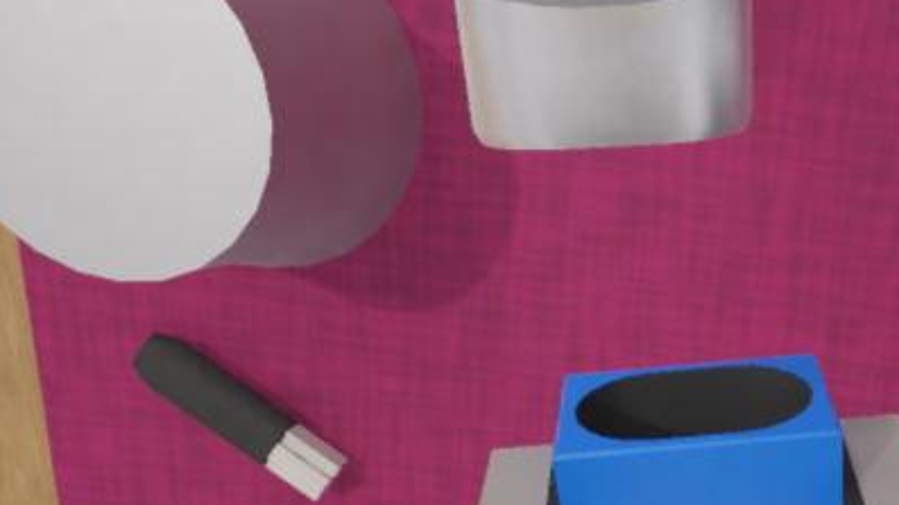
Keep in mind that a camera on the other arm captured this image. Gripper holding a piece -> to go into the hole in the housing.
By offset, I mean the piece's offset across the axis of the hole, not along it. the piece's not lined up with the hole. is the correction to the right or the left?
to the right

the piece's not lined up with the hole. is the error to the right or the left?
to the left

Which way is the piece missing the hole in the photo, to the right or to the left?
It's missing it to the left.

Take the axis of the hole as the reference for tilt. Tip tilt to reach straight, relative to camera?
4° away from the camera.

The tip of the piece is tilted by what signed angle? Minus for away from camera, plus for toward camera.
+4°

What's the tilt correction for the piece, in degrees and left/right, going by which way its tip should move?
2° right

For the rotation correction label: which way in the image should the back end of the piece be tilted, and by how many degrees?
Left, 2°

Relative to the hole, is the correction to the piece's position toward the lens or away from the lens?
Away from the lens
